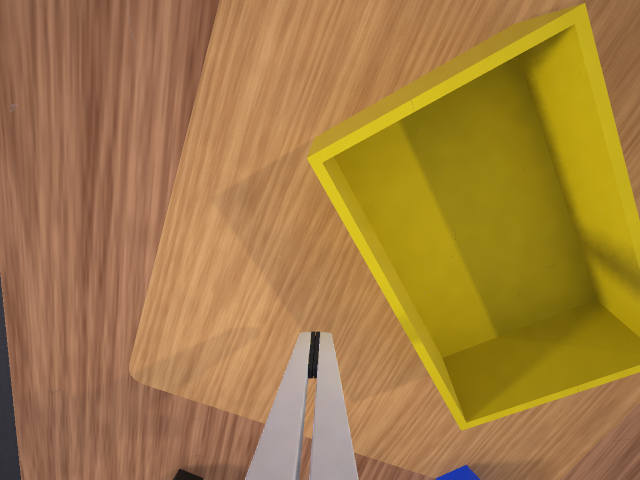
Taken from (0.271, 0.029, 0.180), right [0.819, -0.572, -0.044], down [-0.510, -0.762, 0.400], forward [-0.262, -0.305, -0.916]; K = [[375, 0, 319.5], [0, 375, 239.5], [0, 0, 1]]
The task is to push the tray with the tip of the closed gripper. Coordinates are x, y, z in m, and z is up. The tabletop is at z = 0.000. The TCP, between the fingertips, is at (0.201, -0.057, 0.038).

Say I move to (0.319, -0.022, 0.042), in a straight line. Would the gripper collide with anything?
Yes
